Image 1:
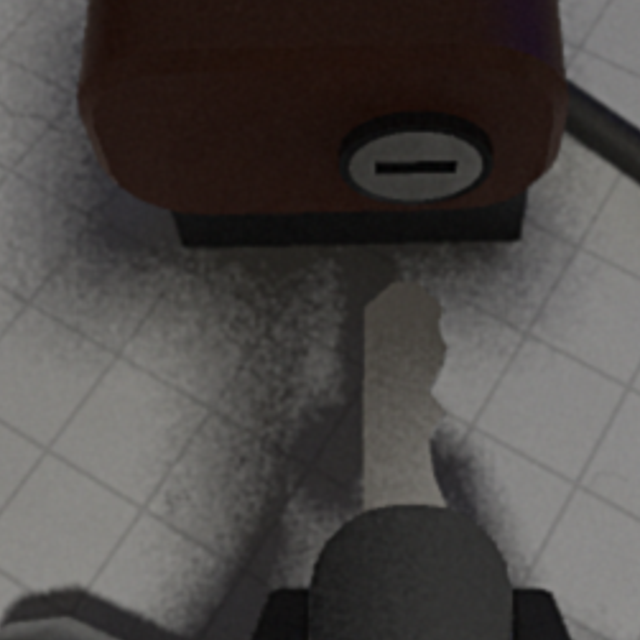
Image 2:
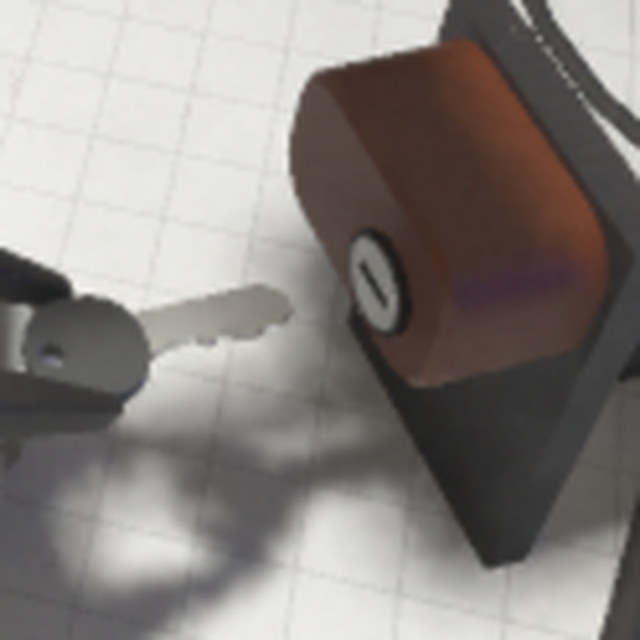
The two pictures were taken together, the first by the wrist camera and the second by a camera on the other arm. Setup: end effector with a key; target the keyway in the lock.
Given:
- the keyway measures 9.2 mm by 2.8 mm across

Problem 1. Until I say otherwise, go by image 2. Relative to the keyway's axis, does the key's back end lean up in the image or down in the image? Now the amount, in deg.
0 degrees
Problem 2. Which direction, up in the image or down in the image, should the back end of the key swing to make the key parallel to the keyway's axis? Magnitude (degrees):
0 degrees
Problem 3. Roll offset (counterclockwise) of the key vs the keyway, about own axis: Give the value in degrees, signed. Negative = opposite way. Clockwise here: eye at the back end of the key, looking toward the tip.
0
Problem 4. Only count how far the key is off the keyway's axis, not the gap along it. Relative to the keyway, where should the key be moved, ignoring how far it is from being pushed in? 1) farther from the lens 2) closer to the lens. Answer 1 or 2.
2
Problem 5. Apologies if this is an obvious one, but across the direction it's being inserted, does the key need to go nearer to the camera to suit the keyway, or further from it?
nearer
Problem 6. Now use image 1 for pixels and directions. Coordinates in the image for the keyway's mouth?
(416, 167)
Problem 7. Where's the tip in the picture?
(405, 287)
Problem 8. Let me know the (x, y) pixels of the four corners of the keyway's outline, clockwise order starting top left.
(374, 161), (457, 160), (456, 172), (375, 174)
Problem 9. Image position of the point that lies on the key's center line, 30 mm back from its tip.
(409, 564)
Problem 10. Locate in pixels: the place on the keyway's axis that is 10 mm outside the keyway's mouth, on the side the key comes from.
(418, 246)
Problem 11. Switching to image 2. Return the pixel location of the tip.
(287, 304)
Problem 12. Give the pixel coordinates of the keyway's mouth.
(373, 284)
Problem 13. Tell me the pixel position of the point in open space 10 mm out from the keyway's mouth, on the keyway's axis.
(315, 298)
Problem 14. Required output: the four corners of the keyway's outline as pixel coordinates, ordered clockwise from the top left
(362, 256), (388, 301), (384, 311), (359, 267)
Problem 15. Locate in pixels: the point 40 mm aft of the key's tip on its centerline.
(51, 360)
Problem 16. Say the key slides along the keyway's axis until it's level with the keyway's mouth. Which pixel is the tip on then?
(366, 285)
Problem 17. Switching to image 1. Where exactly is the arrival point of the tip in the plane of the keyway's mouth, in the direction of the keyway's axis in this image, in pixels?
(402, 178)
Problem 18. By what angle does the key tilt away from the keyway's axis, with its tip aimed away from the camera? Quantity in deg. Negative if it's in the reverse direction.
0
